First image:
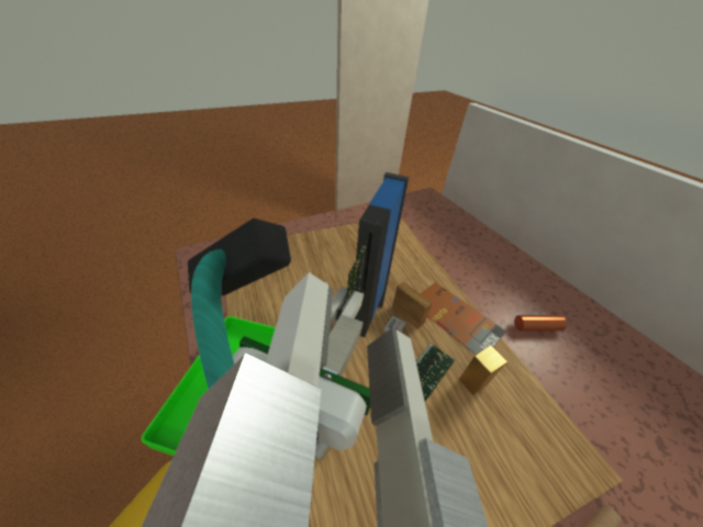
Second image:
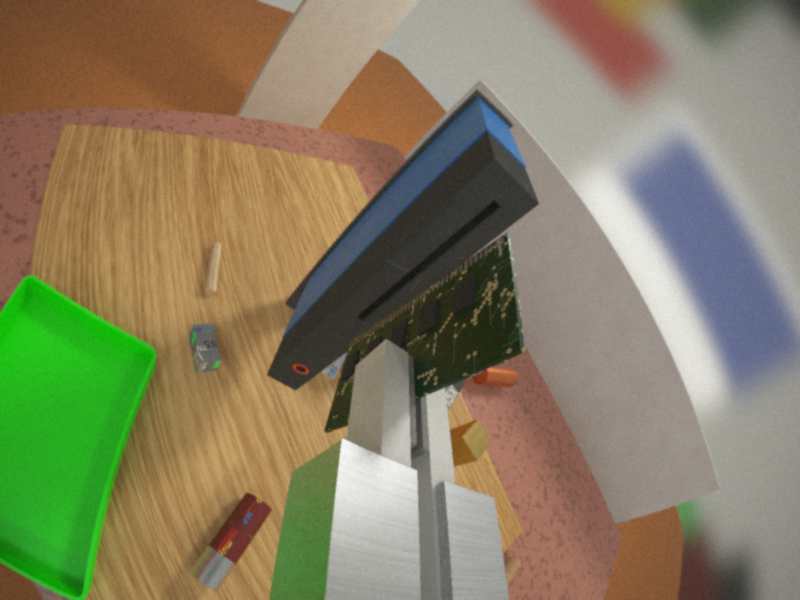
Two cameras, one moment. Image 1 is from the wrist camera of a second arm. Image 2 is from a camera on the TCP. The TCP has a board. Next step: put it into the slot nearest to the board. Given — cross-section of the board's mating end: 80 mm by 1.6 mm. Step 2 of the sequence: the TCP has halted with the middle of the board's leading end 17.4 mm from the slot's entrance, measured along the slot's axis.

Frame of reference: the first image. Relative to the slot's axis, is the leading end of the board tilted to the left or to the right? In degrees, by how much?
1° left
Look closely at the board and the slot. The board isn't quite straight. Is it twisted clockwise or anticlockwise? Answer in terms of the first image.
clockwise
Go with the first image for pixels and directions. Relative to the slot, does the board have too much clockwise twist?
Yes.
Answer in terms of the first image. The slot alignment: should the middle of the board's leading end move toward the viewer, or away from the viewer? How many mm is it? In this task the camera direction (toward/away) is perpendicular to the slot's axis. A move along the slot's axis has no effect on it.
2.3 mm away
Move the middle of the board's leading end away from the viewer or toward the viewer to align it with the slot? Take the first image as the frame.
away
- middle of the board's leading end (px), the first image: (361, 273)
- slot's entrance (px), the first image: (366, 264)
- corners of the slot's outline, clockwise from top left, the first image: (368, 233), (372, 233), (364, 290), (362, 290)
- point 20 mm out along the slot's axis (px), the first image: (360, 277)
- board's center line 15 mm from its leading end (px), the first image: (356, 284)
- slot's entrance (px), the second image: (417, 271)
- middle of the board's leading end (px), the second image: (415, 298)
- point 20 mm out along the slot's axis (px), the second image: (410, 308)
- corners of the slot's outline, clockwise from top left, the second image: (356, 317), (493, 202), (499, 208), (362, 321)
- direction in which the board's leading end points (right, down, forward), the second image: [0.15, -0.71, 0.69]
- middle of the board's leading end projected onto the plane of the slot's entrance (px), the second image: (420, 266)
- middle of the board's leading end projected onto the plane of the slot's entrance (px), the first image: (366, 262)
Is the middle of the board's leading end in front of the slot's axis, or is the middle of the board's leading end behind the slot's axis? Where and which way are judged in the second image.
in front
